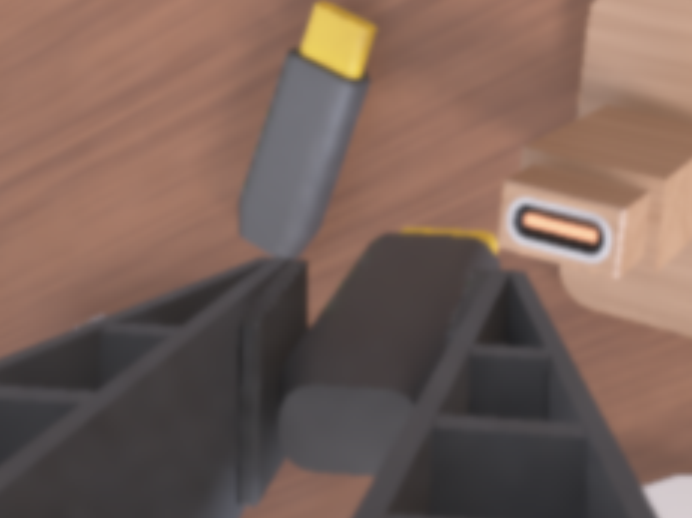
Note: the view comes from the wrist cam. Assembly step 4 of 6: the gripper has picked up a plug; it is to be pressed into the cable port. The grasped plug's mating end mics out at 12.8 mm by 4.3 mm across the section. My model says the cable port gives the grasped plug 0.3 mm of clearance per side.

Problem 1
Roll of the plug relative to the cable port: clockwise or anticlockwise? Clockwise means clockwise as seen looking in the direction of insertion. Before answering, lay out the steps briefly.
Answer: Across its leading end, its midline runs from (396, 242) to (498, 248)
Matched to the cable port, that would run from (396, 238) to (497, 252)
So it's rolled about 5° anticlockwise
Answer: Anticlockwise

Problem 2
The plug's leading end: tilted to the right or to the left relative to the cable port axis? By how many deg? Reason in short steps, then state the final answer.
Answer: Leading end at (446, 245)
30 mm back along its center line: (392, 349)
If it were straight, that would be at (311, 327)
The difference has a component of 75.4 px to the right
At about 8.58 px/mm, that's 75.4 / 8.58 = 8.8 mm
Its back end leans asin(8.8 / 30) = 17° that way, so its leading end points to the left
Answer: Left, 17°

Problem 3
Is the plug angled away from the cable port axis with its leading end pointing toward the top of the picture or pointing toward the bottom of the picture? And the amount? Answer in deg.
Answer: Up, 3°

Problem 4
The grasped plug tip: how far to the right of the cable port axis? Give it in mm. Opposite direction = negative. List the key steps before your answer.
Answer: Leading end at (446, 245), cable port at (558, 229)
Gap along the axis ≈ 16.5 mm
Pushed straight in, it lands at (503, 211)
Its miss has a component of 55.7 px to the left
Scale that way ≈ 6.81 px/mm
Offset = 55.7 / 6.81 = 8.2 mm
Answer: -8.2

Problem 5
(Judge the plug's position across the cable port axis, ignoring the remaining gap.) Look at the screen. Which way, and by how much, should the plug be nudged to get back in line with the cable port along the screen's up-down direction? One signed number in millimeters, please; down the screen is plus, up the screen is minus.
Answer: +1.5 mm

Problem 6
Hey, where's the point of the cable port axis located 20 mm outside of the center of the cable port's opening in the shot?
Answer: (494, 274)
